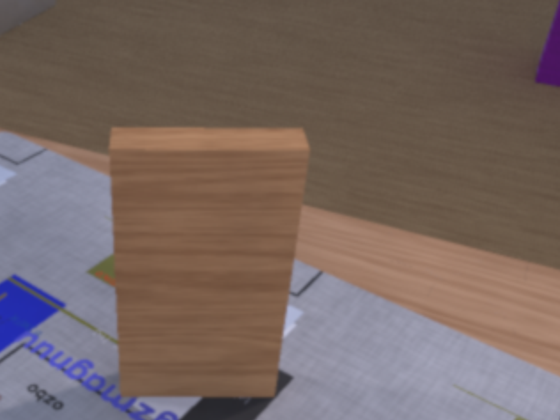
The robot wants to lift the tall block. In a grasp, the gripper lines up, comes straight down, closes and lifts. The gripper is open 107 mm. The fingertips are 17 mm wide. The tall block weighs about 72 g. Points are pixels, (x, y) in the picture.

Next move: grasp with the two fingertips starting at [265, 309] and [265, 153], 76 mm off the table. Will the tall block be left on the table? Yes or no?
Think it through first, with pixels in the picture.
Way in: clear.
The fingers overlap it by 44 mm from their tips.
Width at the pads: 21 mm
Once gripped, the pads press on it head-on.
Weight: about 72 g
Center of mass: [201, 277], 23 mm horizontally from the middle of where it's gripped
The pads can hold that.
Answer: No
